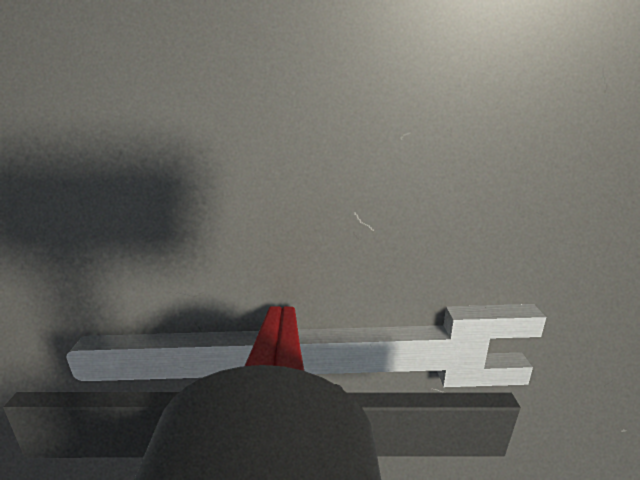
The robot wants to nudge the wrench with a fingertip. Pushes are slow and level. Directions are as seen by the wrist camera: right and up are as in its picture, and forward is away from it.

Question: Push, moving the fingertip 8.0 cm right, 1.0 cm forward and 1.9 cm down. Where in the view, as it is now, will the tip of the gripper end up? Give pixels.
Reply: [471, 350]

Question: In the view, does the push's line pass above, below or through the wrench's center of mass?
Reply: Above it

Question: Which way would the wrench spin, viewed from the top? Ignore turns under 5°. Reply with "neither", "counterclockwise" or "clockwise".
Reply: clockwise

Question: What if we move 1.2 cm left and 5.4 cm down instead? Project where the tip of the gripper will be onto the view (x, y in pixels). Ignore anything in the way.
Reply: [252, 447]
